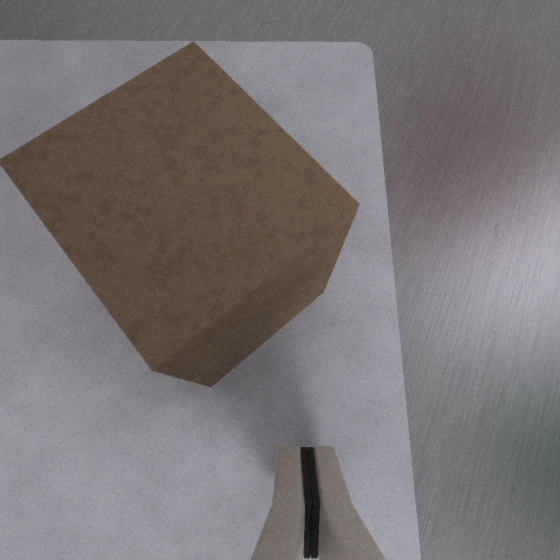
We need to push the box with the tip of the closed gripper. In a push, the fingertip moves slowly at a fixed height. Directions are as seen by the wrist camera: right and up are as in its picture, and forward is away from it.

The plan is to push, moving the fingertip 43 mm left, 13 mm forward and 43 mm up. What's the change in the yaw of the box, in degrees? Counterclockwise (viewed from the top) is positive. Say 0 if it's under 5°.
-27

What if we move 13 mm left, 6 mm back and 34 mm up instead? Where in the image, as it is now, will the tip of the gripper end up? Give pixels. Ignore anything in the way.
[267, 375]

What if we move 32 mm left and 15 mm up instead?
[211, 428]

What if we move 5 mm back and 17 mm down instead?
[307, 530]
